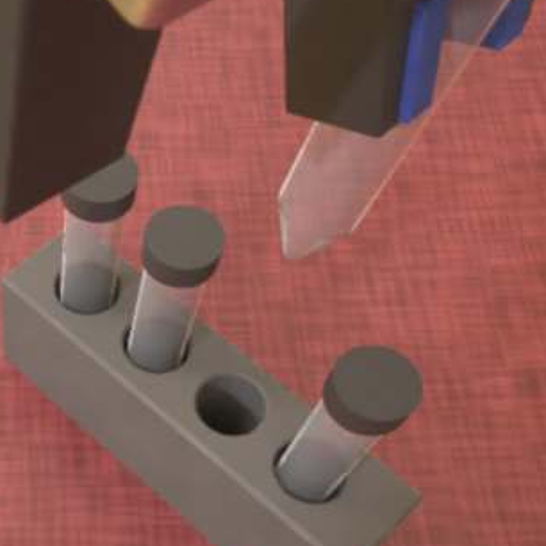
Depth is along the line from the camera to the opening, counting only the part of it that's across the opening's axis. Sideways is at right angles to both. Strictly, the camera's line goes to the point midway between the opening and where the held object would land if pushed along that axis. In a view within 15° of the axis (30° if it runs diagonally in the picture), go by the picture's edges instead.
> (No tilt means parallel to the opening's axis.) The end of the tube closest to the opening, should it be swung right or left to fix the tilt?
It should be swung right.
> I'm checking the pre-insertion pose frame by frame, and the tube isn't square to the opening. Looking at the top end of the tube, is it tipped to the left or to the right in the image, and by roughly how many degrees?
To the right, about 4°
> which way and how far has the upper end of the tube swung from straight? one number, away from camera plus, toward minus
-2°
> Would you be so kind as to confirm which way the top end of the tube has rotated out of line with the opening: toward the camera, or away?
Toward
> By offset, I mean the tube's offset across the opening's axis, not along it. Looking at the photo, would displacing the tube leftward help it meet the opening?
No
